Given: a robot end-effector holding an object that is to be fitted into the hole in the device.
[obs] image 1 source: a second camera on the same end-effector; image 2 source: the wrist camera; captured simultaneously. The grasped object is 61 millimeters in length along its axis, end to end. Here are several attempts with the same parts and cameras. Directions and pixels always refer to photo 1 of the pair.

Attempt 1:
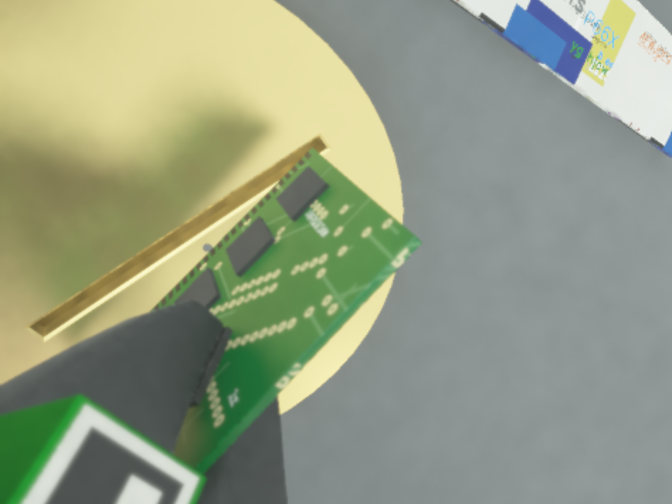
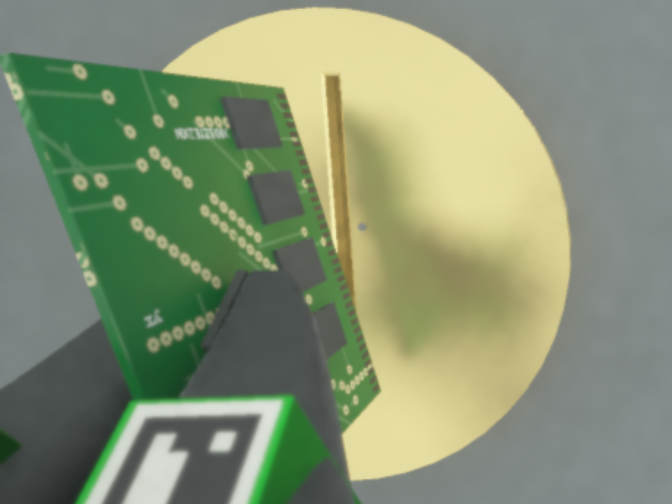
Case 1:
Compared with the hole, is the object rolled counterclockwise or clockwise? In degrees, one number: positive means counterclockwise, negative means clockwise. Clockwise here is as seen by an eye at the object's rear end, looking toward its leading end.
12

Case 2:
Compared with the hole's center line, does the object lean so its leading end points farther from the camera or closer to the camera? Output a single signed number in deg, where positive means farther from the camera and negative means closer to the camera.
2

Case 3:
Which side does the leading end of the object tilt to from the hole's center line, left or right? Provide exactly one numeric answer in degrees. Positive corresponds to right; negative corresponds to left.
4

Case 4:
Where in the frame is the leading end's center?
(198, 267)

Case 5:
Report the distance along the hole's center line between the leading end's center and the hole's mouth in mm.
13 mm

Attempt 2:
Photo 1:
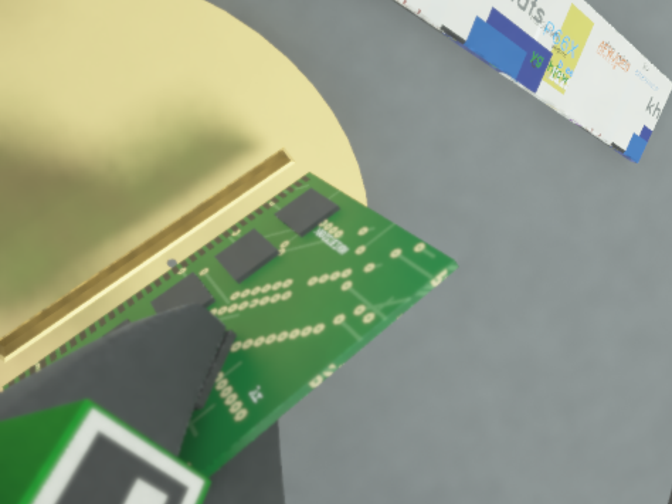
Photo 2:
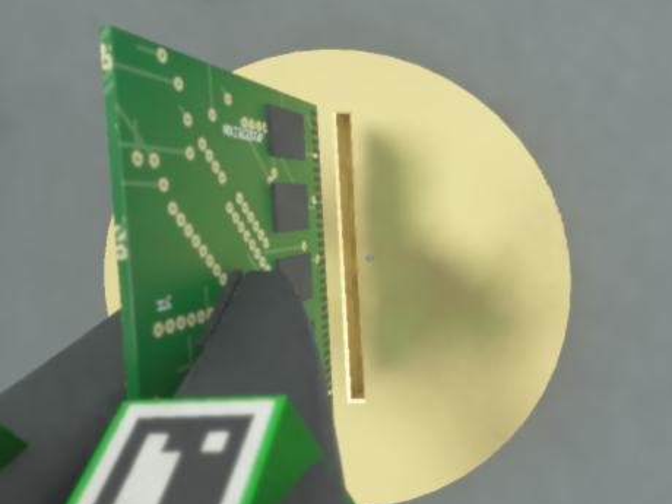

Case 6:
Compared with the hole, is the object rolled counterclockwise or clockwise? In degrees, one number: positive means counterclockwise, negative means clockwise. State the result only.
0

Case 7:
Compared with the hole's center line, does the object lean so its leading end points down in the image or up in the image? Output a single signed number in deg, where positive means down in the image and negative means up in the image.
0

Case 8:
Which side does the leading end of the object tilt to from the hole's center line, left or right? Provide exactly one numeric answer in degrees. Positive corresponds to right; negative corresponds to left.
0

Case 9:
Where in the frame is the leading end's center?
(172, 271)

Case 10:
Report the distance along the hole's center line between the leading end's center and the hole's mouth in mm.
17 mm

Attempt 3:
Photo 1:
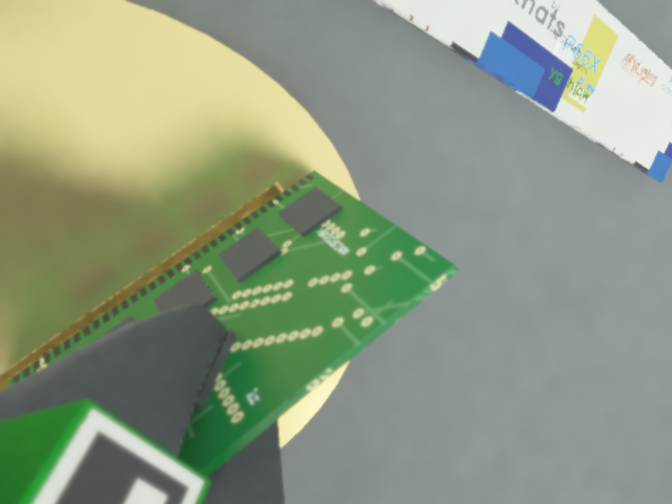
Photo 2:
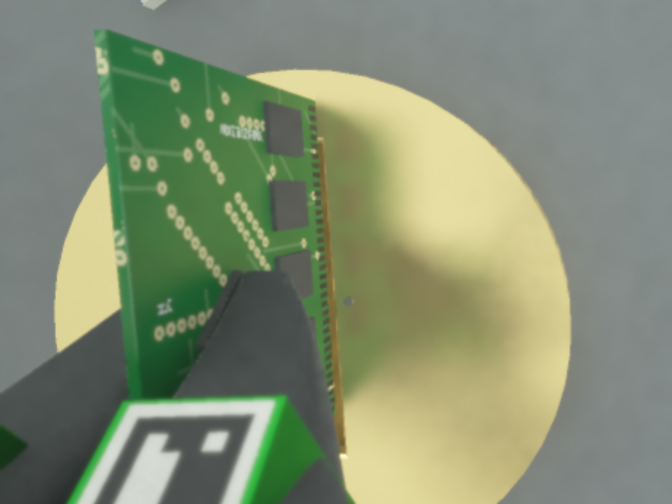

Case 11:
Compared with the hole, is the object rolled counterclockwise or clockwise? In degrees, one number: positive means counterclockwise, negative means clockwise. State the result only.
-1

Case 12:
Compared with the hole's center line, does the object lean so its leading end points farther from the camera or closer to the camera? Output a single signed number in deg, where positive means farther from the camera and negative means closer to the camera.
0

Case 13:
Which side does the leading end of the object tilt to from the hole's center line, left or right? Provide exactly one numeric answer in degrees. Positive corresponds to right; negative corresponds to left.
0

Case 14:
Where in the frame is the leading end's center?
(176, 268)

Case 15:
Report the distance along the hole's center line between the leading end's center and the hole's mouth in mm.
1 mm

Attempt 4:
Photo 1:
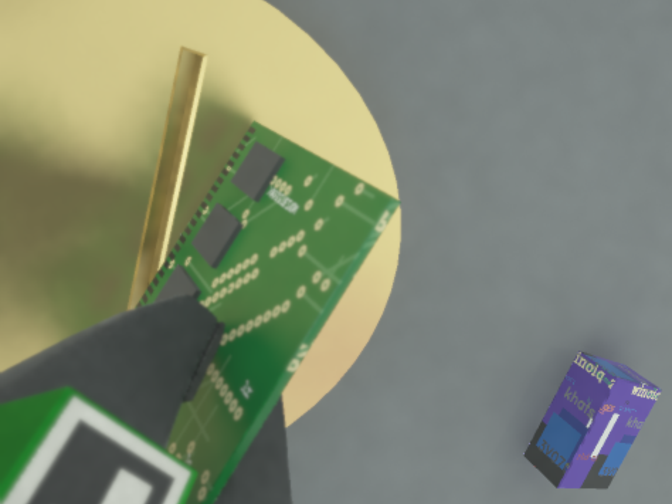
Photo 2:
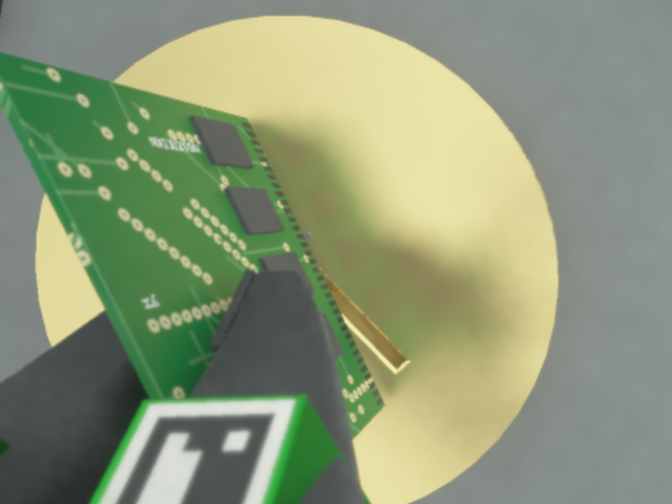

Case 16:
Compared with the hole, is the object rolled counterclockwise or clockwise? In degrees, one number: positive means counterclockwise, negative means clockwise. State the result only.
-18

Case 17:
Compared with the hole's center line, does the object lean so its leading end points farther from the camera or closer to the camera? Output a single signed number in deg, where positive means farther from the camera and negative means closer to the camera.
1

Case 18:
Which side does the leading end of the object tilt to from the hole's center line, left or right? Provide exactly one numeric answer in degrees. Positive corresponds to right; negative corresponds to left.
-2

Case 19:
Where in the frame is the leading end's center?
(165, 266)

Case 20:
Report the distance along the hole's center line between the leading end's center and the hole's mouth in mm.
2 mm
